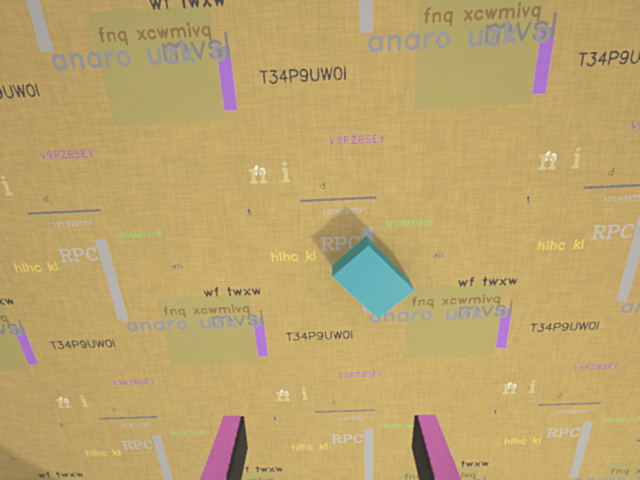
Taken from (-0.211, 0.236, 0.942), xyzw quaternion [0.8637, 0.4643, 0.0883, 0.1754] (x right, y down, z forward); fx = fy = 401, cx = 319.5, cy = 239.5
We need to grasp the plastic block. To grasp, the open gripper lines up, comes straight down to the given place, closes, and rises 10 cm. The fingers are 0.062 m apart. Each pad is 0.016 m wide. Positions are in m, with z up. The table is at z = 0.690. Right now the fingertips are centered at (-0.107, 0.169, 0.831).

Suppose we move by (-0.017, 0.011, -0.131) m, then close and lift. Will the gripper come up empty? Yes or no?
Yes

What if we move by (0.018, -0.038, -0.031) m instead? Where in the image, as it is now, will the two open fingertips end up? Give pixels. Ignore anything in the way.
(218, 433) and (347, 432)

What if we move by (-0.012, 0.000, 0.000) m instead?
(226, 412) and (397, 411)

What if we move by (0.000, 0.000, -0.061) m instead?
(267, 334) and (388, 333)
